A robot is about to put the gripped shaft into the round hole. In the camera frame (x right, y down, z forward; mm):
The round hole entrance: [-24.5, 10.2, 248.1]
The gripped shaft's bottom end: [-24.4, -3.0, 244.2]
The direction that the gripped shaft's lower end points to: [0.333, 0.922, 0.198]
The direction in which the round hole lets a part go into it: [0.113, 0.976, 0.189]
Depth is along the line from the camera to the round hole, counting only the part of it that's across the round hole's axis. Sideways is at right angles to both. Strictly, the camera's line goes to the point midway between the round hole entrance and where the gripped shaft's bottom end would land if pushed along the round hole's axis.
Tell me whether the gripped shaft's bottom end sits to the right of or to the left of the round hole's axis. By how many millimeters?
1 mm right

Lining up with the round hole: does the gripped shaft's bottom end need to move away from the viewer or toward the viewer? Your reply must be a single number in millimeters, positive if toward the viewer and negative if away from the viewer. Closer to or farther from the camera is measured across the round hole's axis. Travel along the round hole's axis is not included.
-1

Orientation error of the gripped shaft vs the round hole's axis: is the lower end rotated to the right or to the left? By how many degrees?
13.0° right
